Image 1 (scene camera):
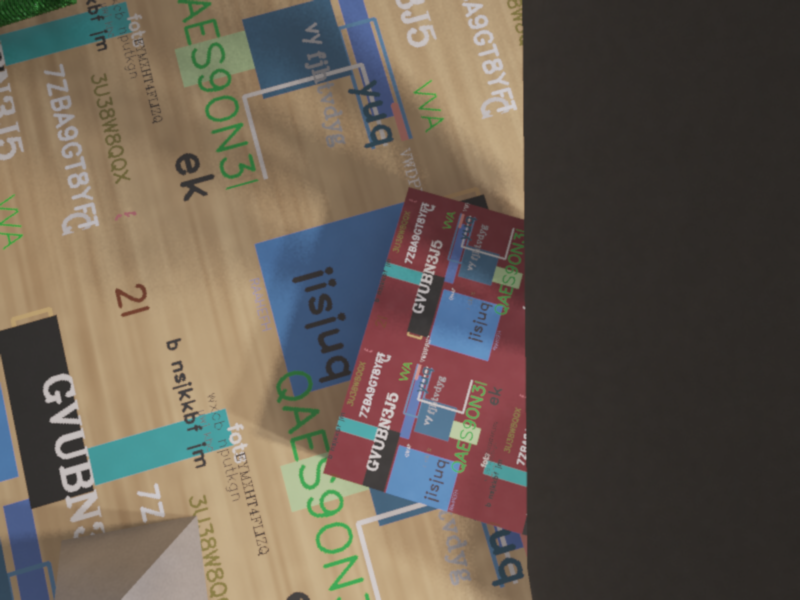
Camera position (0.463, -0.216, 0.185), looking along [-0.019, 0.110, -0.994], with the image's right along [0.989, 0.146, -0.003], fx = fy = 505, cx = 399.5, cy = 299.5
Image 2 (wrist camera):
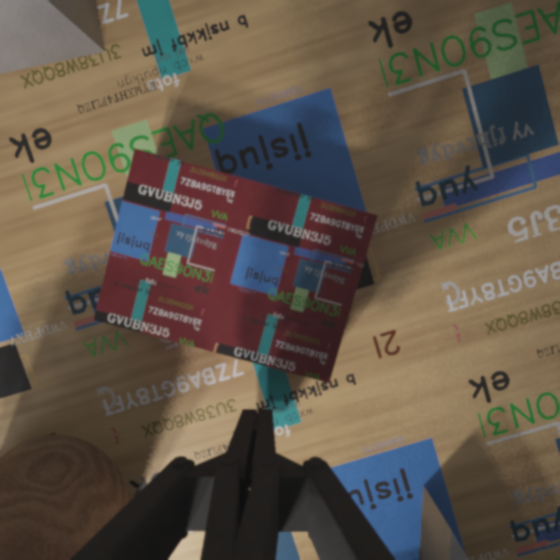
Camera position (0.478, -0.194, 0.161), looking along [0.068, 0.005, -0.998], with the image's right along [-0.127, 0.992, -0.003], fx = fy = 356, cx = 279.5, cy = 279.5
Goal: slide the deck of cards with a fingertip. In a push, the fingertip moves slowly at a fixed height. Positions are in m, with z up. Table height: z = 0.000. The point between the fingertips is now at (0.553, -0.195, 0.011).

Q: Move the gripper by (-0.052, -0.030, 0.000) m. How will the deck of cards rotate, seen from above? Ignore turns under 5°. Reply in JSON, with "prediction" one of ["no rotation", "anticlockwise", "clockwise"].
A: {"prediction": "clockwise"}

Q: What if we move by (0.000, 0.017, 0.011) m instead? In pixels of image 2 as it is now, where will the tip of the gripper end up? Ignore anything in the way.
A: (298, 446)
